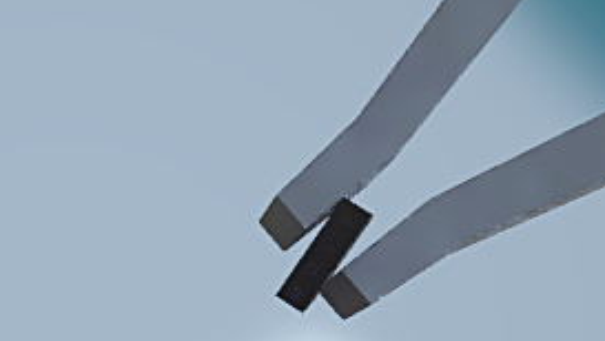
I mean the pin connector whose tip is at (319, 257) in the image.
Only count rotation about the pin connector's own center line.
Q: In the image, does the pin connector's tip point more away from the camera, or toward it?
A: Toward
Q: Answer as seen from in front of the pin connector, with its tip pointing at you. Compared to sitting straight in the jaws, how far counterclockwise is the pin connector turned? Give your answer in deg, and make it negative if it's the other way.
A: 16.5
